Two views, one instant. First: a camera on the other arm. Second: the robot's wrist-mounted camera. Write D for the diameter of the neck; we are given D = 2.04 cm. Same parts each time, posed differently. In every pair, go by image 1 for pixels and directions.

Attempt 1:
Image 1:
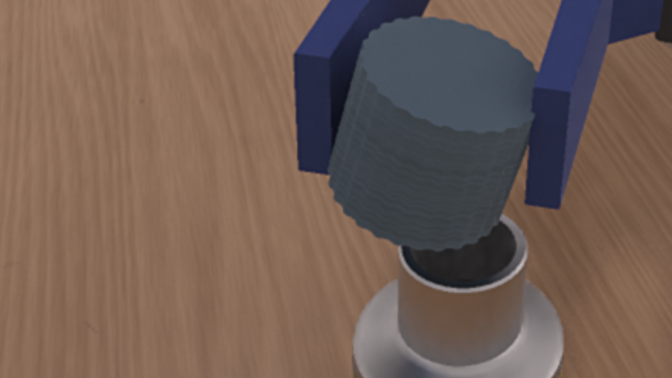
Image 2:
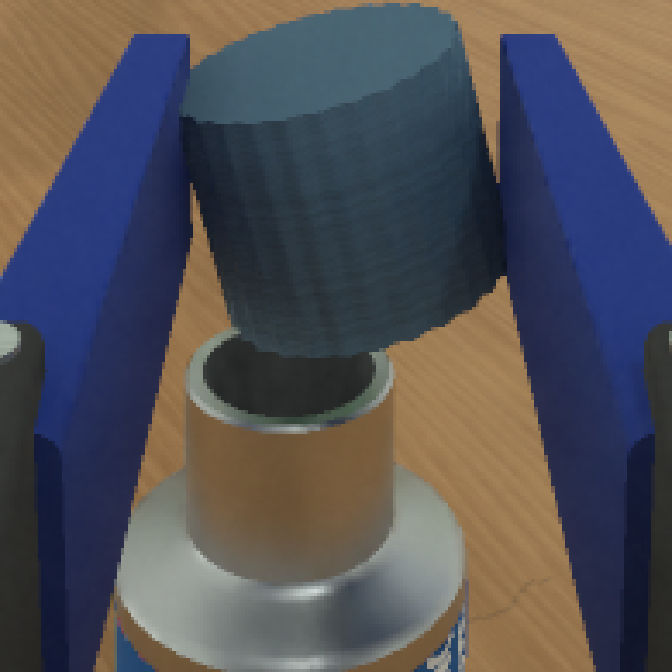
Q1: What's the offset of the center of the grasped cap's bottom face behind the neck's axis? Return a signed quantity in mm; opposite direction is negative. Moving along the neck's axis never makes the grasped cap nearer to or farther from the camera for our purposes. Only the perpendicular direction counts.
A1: 2.3
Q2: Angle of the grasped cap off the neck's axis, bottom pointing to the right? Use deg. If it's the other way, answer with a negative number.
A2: -13
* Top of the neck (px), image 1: [463, 244]

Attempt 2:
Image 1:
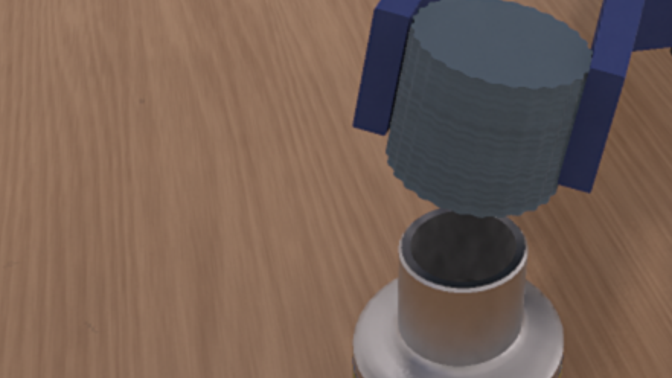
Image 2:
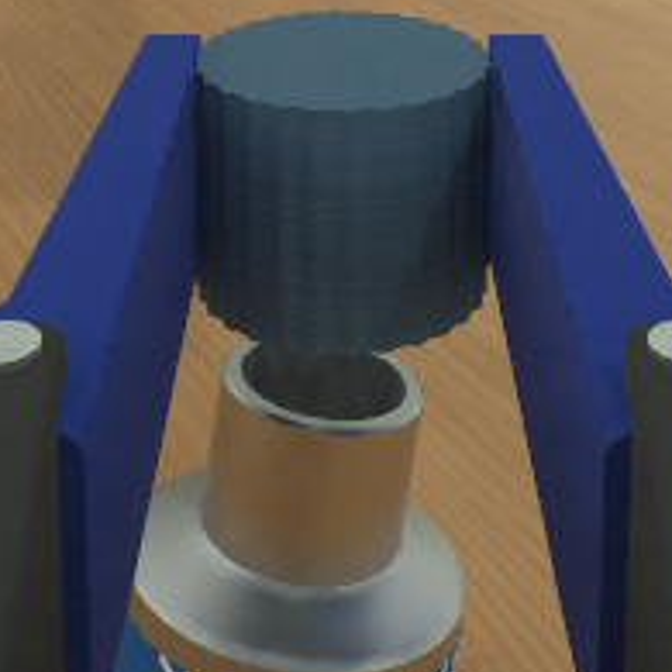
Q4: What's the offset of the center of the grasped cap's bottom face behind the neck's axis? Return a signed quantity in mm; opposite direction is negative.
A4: 5.0
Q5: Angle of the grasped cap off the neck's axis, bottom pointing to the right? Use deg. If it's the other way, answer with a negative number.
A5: -9
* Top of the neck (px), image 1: [463, 244]

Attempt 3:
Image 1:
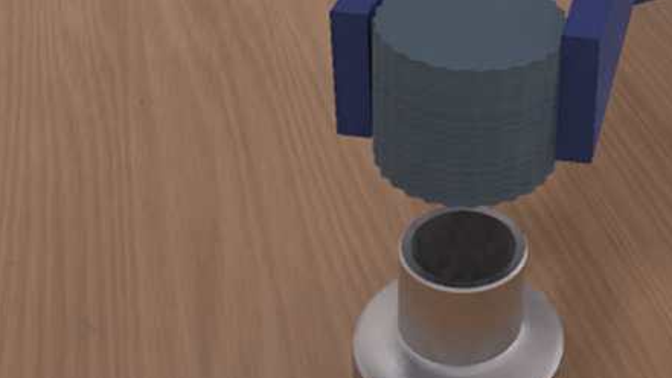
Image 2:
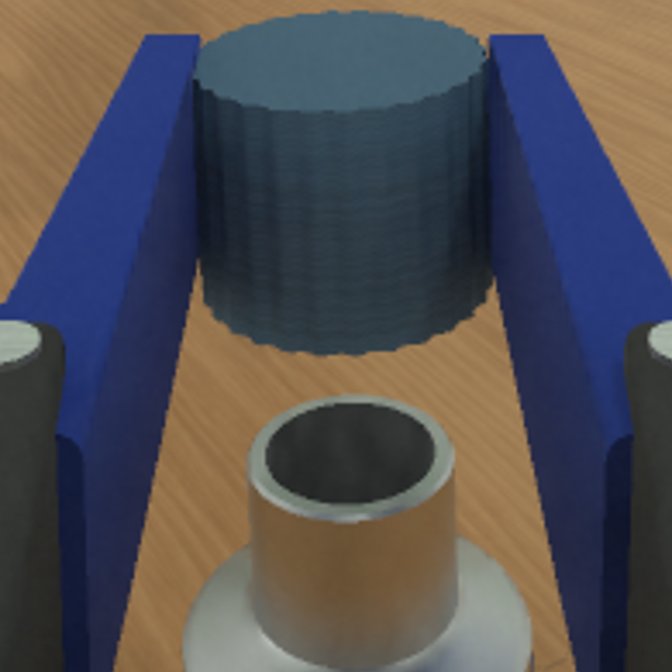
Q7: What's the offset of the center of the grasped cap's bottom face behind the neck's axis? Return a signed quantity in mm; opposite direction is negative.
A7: 0.3
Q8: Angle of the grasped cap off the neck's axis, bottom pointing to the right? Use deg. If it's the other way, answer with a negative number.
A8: 0
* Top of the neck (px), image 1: [463, 244]

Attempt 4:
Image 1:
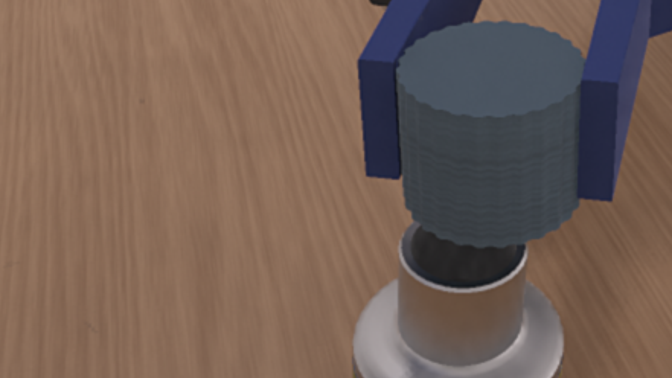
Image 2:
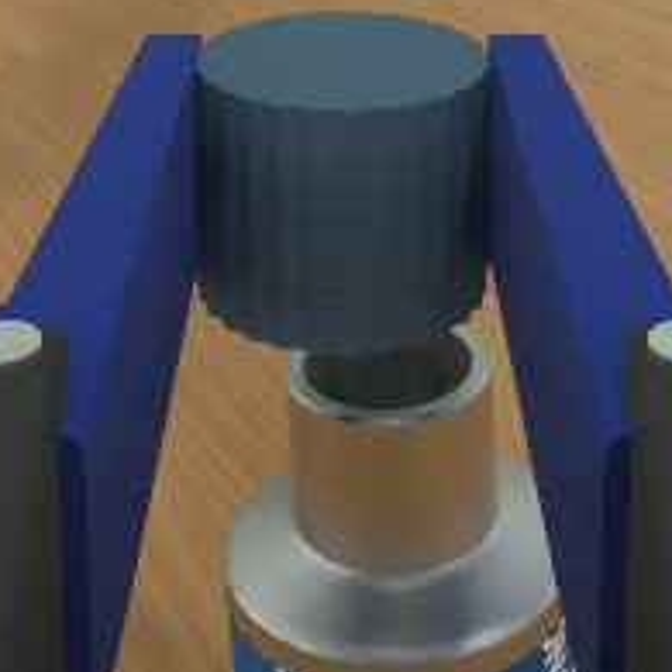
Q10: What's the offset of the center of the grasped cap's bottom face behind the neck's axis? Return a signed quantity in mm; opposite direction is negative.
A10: 1.5
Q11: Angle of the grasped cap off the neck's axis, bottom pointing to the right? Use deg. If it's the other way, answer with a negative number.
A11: 3
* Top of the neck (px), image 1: [463, 244]

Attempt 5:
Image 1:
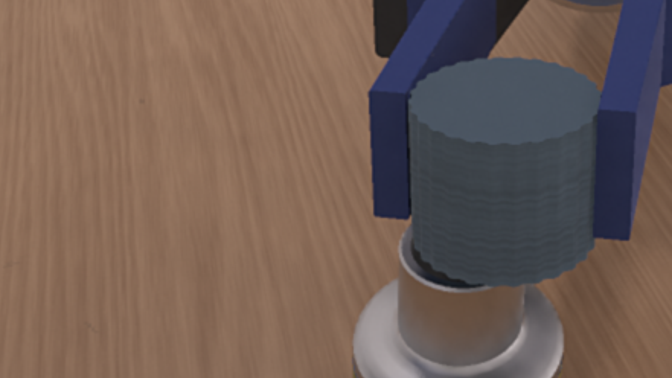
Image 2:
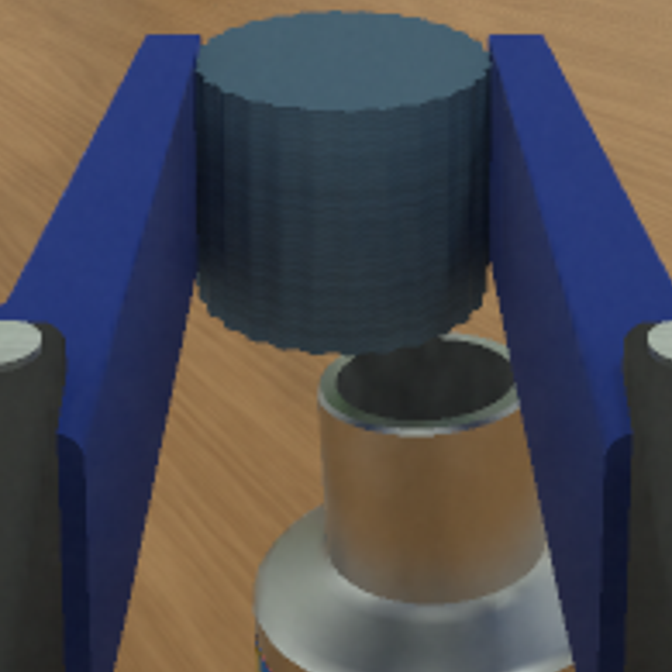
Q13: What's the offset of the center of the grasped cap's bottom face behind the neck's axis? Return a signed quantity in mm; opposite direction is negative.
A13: -5.7
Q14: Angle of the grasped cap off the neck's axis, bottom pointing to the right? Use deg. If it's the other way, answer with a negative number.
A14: 3
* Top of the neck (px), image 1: [463, 244]

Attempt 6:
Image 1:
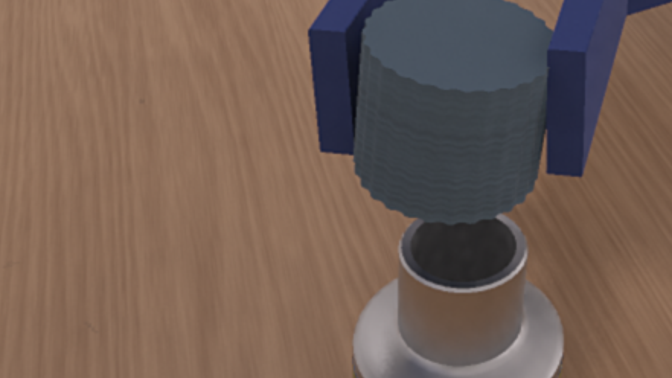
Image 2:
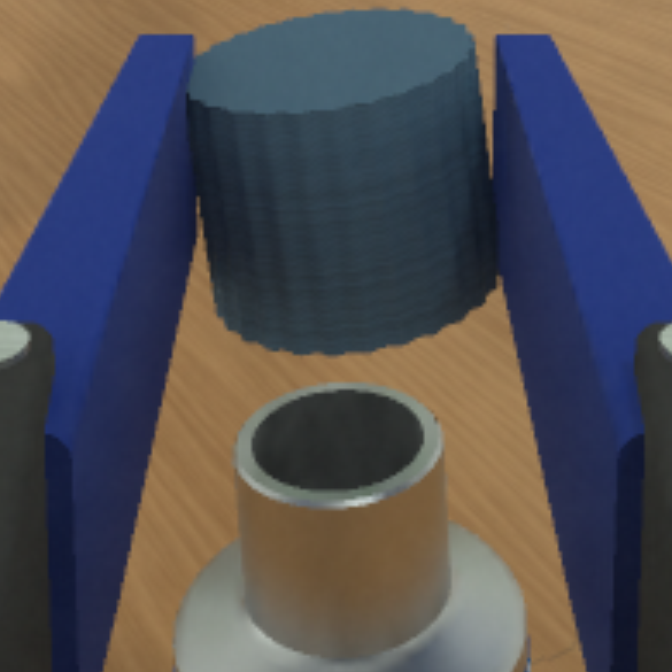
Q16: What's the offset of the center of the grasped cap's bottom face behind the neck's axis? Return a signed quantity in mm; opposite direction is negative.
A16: -0.2
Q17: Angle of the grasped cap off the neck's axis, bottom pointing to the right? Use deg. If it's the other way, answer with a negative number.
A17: -4
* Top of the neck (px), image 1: [463, 244]
